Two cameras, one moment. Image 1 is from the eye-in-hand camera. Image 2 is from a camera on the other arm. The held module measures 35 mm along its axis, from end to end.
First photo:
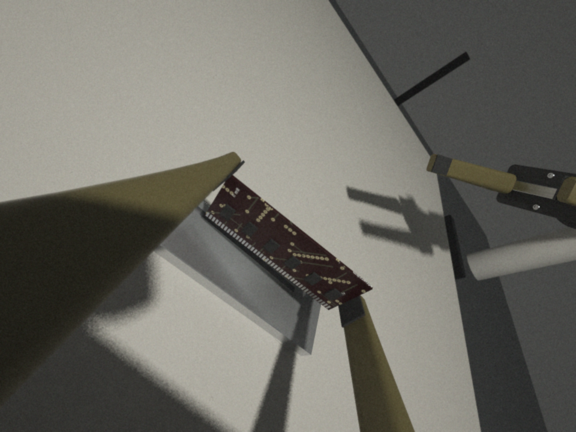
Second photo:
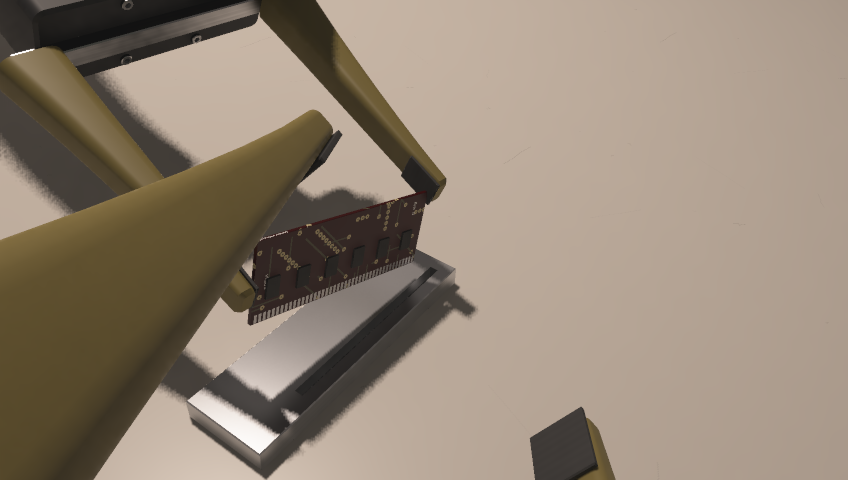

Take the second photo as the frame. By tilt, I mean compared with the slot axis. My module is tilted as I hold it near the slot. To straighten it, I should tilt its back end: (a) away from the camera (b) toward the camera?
b
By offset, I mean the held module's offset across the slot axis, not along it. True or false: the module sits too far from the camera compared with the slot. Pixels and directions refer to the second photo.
True
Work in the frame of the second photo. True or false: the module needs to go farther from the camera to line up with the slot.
False
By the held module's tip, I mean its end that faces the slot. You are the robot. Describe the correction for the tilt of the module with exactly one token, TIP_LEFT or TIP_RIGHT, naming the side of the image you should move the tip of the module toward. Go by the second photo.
TIP_RIGHT
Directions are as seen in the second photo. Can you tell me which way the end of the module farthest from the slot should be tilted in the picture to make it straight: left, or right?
Left
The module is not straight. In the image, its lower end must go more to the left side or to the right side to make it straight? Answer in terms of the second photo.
right
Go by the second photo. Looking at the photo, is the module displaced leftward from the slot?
Yes
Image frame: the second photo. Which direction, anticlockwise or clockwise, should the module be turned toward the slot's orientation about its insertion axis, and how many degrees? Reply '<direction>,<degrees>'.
anticlockwise,8
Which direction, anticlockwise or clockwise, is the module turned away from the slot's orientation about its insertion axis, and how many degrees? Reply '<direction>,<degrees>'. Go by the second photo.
clockwise,8
